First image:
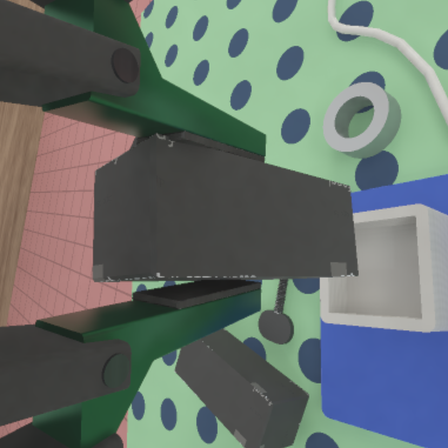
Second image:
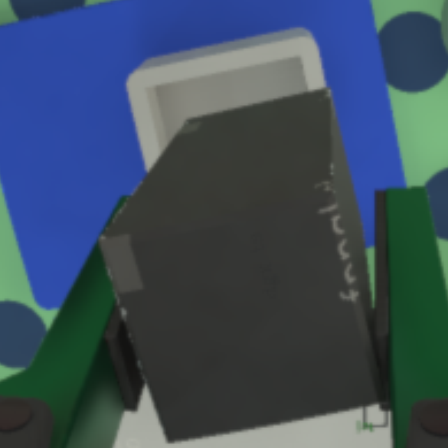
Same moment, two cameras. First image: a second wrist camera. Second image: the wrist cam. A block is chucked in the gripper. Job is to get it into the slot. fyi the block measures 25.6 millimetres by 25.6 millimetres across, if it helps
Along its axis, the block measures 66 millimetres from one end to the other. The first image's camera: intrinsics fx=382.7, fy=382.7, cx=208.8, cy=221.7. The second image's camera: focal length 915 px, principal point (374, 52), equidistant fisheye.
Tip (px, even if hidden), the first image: (317, 235)
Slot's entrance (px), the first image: (369, 267)
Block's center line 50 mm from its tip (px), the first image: (185, 221)
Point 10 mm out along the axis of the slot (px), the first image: (354, 265)
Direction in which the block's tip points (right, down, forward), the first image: [0.77, 0.08, 0.63]
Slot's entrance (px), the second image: (239, 148)
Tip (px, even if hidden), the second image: (275, 171)
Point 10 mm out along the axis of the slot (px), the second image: (238, 159)
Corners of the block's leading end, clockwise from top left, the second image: (193, 121), (326, 91), (357, 219), (227, 247)
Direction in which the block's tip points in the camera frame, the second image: [-0.05, -0.13, 0.99]
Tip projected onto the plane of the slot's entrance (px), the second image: (273, 137)
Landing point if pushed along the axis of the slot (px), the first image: (366, 246)

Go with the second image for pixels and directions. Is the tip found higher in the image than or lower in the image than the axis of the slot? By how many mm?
Higher, 2.3 mm

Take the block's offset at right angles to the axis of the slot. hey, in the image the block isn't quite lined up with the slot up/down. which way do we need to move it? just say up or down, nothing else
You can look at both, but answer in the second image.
down

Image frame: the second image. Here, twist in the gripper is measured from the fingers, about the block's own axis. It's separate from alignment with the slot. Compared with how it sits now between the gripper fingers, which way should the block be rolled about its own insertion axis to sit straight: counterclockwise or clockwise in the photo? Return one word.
clockwise

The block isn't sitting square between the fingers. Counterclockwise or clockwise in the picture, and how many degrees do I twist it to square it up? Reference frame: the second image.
Clockwise, 10°

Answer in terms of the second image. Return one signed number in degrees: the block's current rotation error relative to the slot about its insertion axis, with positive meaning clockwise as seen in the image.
-2

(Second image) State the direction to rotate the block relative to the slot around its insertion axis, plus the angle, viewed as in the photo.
clockwise, 2°

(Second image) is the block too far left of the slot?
no

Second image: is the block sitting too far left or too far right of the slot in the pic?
too far right

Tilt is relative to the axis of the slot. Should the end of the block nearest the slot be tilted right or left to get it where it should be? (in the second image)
left

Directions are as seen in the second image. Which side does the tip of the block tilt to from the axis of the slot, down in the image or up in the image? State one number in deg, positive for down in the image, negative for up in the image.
-1
